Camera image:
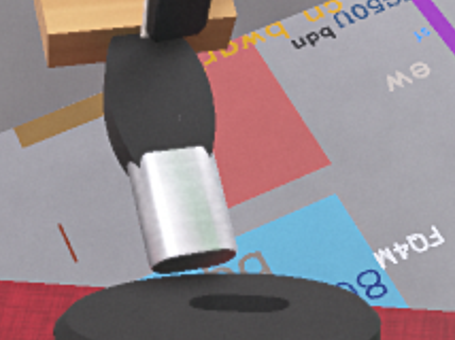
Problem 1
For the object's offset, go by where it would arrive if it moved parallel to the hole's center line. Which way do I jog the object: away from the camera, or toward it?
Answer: toward

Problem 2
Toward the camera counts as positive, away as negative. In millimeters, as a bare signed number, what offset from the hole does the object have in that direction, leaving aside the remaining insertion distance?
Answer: -15.1

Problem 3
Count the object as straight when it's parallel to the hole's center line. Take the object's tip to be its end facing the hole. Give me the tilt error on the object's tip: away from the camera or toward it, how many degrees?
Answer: Toward the camera, 32°

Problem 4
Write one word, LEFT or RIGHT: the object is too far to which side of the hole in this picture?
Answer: LEFT

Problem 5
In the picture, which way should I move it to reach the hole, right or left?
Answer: right

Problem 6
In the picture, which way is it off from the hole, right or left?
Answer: left

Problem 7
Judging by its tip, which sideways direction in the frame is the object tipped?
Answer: Right

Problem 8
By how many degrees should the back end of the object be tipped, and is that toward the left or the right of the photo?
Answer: 12°, toward the right.

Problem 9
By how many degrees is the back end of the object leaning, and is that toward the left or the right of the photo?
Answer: 12°, toward the left.
